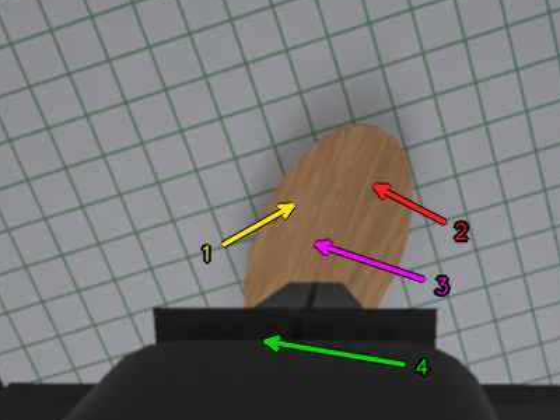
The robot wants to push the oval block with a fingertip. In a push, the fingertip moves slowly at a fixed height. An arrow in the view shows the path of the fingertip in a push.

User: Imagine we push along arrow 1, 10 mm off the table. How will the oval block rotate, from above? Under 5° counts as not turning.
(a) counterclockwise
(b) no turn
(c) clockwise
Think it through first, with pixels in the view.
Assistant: The push goes from [224, 244] to [292, 205].
In the view, it goes mostly right.
The center of mass is at [327, 247].
The push's line passes above the center of mass.
Pushing right, above the center of mass, turns it clockwise.
Answer: c
